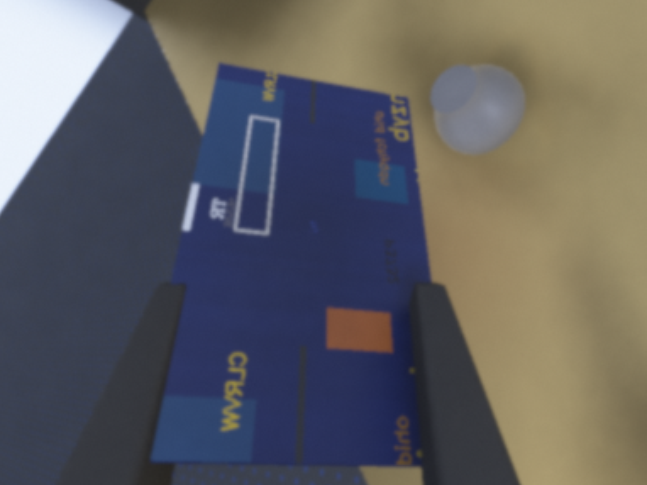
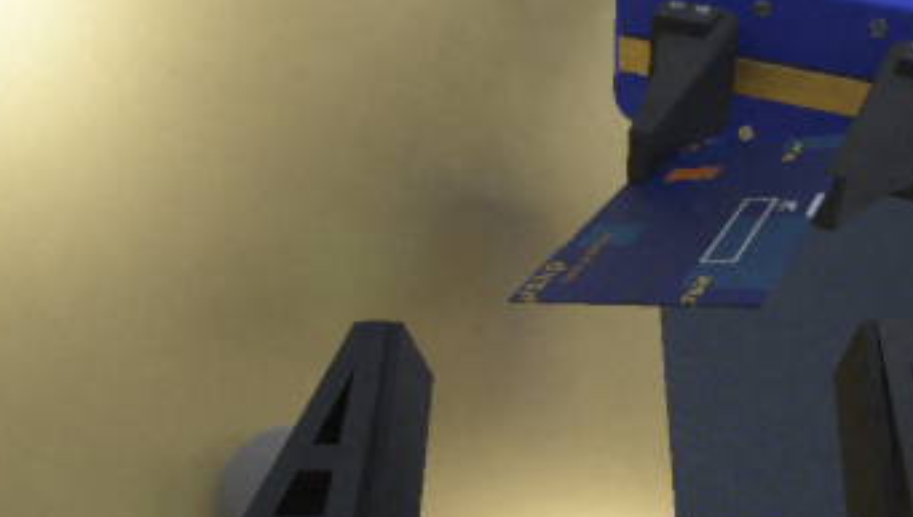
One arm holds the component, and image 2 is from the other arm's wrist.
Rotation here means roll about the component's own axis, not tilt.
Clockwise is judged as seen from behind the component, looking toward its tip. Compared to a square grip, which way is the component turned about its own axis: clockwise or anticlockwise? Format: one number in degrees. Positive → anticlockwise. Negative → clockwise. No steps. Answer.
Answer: -16
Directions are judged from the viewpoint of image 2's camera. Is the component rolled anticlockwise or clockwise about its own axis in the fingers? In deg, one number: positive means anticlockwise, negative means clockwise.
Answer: +16
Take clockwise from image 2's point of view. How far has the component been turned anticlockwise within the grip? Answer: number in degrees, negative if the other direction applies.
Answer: +16
